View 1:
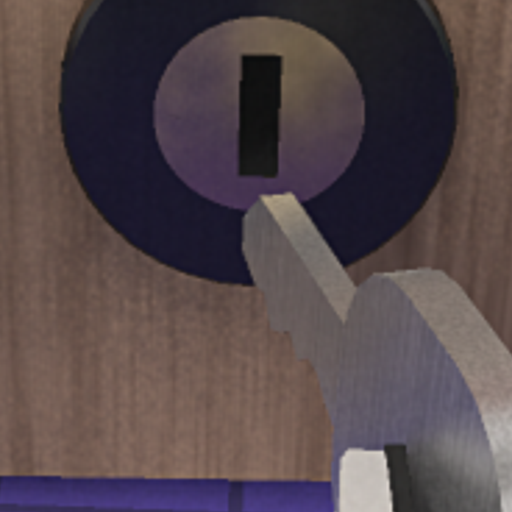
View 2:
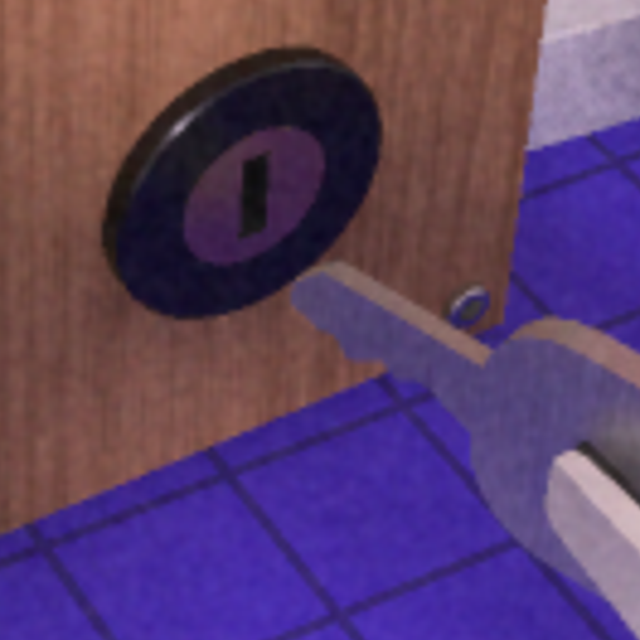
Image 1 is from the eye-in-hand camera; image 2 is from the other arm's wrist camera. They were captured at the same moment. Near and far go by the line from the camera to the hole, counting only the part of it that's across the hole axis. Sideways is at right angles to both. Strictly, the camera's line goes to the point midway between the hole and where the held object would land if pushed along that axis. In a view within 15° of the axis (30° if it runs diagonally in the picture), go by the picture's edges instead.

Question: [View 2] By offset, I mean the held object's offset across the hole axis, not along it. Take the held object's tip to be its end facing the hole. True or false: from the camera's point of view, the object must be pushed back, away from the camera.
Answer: False
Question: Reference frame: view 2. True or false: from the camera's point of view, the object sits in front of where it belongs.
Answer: False
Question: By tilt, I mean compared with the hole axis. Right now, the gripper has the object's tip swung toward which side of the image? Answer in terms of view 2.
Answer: Left
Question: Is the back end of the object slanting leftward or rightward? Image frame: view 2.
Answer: It slants rightward.
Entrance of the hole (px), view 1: [259, 116]
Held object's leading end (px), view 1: [258, 230]
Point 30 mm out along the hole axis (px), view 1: [268, 357]
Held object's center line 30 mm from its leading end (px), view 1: [421, 486]
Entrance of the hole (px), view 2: [253, 195]
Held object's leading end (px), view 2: [300, 286]
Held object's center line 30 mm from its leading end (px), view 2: [586, 458]
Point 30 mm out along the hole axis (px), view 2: [455, 409]
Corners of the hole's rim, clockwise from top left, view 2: [242, 161], [270, 150], [264, 229], [237, 240]
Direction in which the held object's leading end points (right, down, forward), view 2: [-0.72, -0.44, 0.53]
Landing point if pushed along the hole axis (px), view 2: [251, 233]
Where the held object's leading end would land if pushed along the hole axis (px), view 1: [256, 174]
